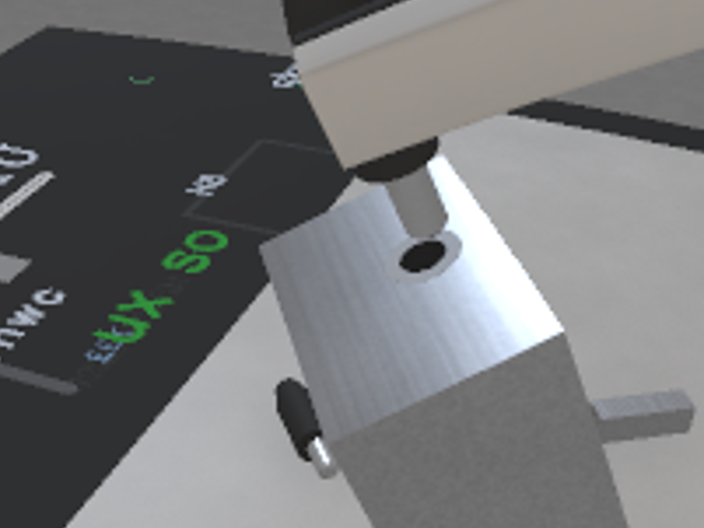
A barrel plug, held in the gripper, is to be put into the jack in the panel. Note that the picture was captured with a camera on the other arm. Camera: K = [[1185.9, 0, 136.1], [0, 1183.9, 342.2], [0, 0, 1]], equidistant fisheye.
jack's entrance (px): (423, 256)
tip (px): (429, 229)
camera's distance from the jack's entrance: 14.3 cm
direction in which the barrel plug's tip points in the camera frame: [0.47, 0.72, 0.52]
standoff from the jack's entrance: 2.5 mm
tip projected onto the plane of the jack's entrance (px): (436, 245)

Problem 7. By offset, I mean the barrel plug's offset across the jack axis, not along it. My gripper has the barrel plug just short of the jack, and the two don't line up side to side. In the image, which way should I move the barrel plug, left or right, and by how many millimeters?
Left, 2.0 mm

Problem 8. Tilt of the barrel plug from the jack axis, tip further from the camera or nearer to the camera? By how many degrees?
0°
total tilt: 0°
